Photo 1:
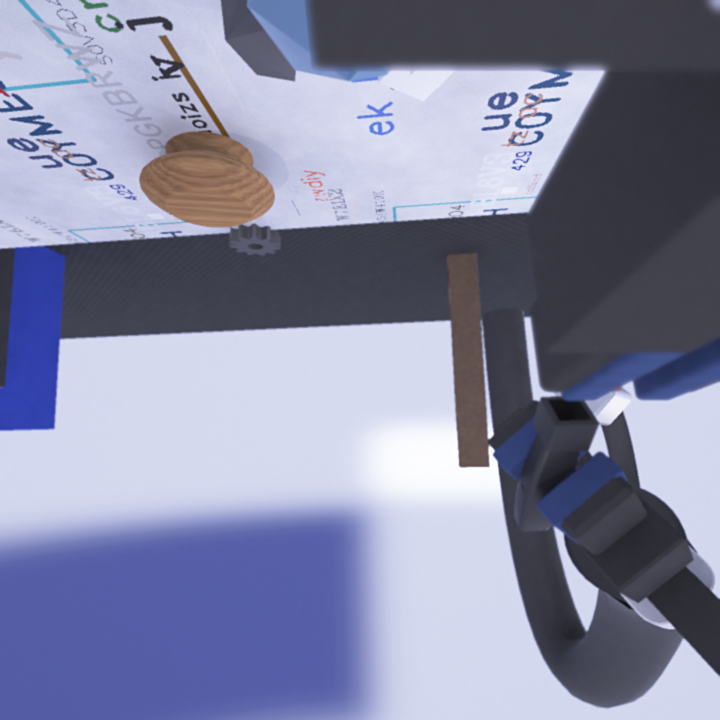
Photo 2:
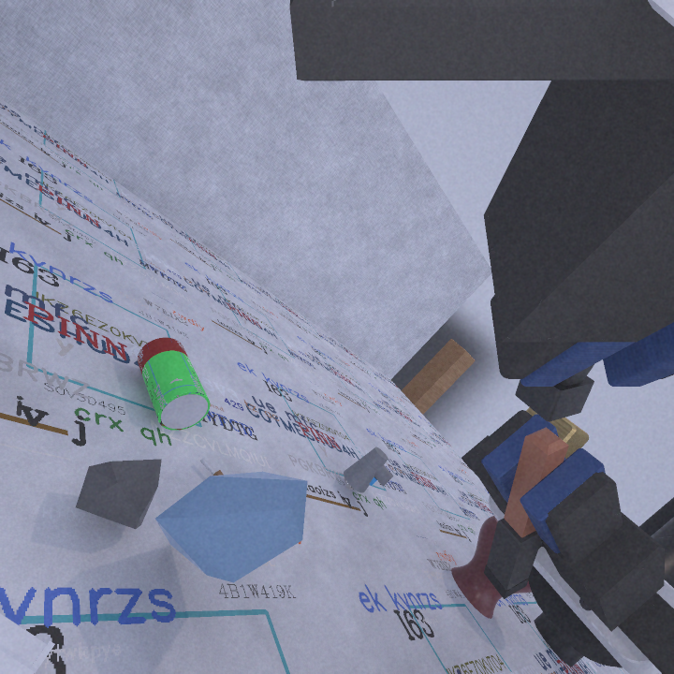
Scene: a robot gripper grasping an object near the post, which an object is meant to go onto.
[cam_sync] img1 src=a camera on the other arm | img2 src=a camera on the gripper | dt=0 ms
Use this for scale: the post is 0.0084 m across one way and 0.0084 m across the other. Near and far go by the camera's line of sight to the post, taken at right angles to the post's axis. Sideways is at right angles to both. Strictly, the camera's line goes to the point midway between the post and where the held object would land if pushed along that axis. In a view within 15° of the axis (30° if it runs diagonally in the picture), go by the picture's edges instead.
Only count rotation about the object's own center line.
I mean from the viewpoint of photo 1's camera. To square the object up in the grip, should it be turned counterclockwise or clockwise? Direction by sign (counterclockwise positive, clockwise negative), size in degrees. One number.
23

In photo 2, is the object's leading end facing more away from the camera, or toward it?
away

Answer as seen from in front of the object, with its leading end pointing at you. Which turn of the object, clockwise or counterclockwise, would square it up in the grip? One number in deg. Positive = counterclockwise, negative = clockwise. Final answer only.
23

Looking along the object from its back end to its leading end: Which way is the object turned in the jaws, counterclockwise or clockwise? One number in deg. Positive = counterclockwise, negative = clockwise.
23
